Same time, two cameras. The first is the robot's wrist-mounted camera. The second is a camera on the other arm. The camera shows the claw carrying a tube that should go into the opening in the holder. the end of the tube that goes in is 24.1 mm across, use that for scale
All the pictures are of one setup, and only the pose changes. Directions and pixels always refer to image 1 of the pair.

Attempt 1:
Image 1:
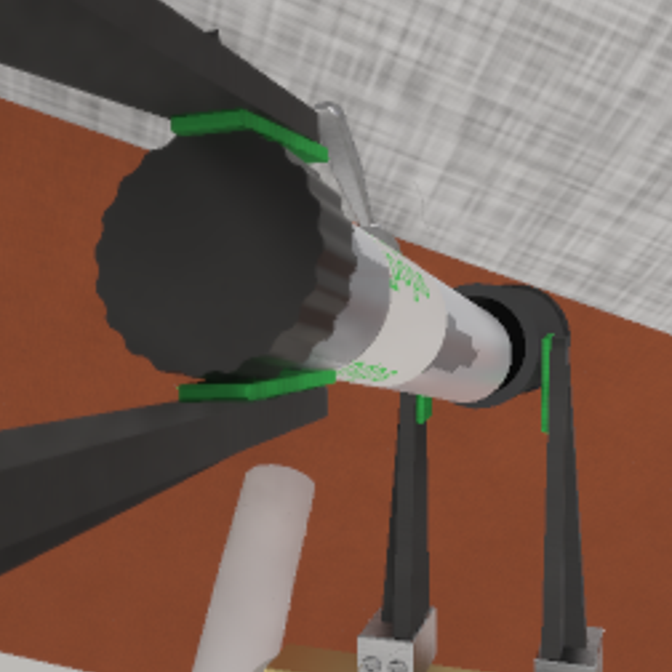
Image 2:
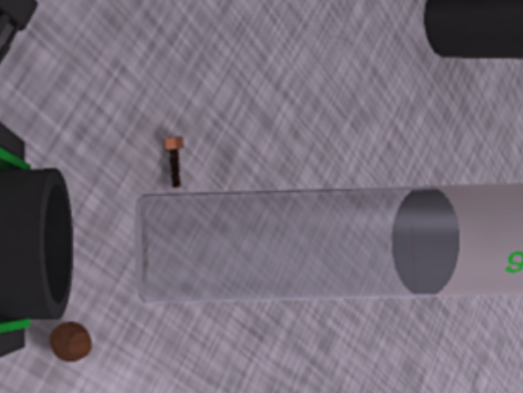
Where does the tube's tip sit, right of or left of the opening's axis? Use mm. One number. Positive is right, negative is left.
+1.2

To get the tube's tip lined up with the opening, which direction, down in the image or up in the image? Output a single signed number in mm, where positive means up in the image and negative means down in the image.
+1.5

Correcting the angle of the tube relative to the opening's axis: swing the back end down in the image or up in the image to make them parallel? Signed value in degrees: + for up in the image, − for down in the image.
-8.6

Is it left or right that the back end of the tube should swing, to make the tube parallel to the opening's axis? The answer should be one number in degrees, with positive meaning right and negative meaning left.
+1.1

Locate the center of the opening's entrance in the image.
(476, 345)

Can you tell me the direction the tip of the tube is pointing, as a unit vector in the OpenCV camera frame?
[0.27, 0.16, 0.95]

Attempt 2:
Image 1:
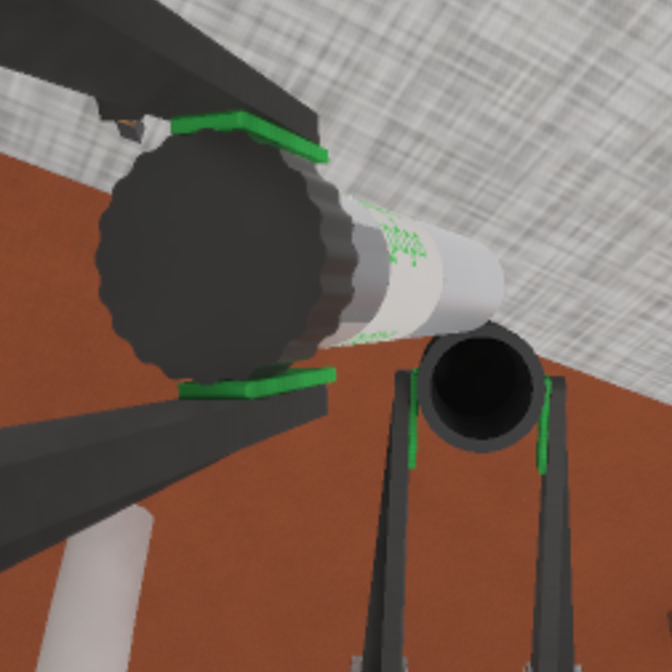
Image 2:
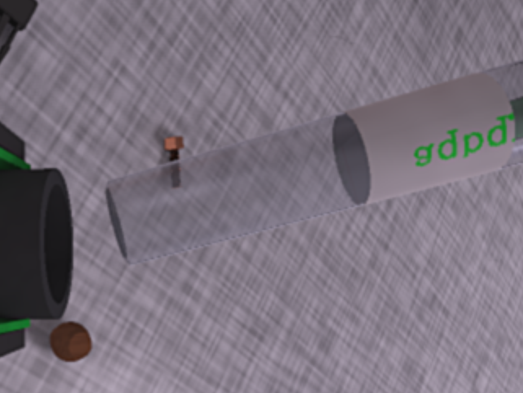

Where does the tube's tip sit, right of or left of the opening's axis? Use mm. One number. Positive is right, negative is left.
-6.2

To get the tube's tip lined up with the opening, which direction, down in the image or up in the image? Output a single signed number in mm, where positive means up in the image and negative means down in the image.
-27.0

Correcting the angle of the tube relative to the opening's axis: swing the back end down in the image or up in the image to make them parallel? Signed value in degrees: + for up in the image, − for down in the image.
+0.7

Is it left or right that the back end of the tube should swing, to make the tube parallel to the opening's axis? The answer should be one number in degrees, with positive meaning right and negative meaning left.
+14.3

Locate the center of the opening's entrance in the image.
(481, 388)

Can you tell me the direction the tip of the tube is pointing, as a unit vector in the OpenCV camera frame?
[0.26, 0.01, 0.97]

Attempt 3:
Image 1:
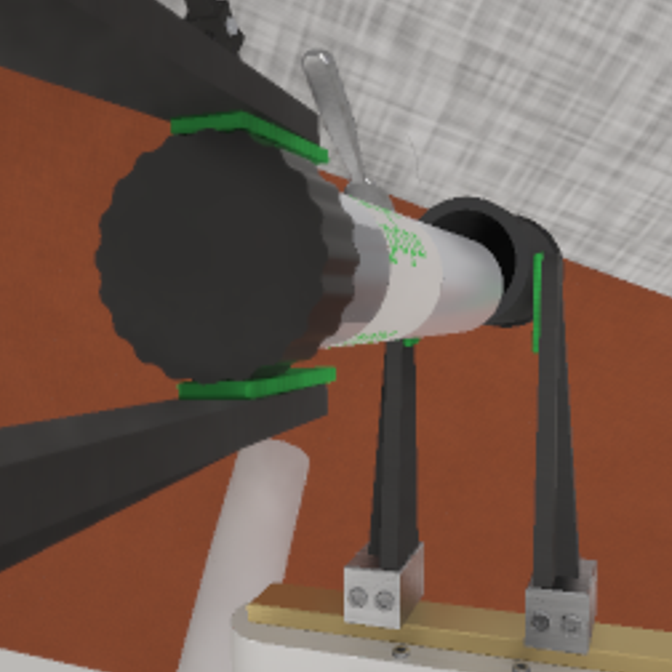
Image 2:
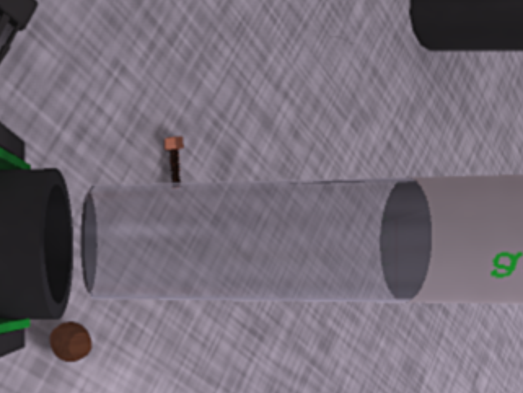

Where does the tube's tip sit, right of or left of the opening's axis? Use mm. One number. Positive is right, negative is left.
-0.1

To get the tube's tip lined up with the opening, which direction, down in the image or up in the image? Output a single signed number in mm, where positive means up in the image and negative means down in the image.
+6.5

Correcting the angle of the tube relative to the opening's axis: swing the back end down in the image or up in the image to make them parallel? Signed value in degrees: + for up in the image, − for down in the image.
0.0

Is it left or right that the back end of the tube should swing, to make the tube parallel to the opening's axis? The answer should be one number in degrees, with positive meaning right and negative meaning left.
-0.3

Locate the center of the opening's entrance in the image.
(464, 261)

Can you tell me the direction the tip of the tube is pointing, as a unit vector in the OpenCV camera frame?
[0.25, 0.01, 0.97]
